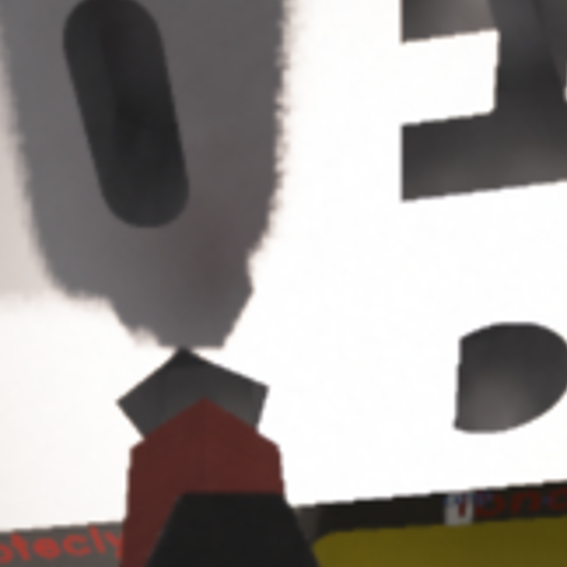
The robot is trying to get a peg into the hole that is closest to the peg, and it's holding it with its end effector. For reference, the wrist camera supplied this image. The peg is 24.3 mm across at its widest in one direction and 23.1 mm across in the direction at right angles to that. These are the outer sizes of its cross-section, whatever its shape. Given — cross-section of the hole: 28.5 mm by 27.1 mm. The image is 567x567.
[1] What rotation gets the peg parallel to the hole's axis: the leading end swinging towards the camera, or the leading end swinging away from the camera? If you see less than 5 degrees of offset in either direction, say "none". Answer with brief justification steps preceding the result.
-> If it were straight, the peg would be seen about 47° from end-on
It's seen about 35° from end-on
Its back end leans 47 - 35 = 12° towards the camera, so its leading end points away from the camera
Answer: towards

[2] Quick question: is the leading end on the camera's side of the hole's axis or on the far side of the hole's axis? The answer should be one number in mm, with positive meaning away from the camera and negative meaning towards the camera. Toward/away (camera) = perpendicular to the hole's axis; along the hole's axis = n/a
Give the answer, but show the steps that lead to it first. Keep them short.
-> Leading end at [205, 463], hole at [196, 412]
Gap along the axis ≈ 19.8 mm
Pushed straight in, it lands at [207, 379]
Its miss has a component of 33.9 px towards the camera
Scale that way ≈ 4.27 px/mm
Offset = 33.9 / 4.27 = 7.9 mm
Answer: -7.9

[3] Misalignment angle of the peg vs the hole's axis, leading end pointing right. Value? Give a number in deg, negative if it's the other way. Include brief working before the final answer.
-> Leading end at [205, 463]
10 mm back along its center line: [206, 501]
If it were straight, that would be at [204, 510]
The difference has a component of 1.5 px right
At about 6.44 px/mm, that's 1.5 / 6.44 = 0.2 mm
Its back end leans asin(0.2 / 10) = 1° that way, so its leading end points left
Answer: -1

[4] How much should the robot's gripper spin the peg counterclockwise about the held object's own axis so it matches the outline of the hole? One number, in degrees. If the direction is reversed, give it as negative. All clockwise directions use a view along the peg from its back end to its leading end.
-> 8
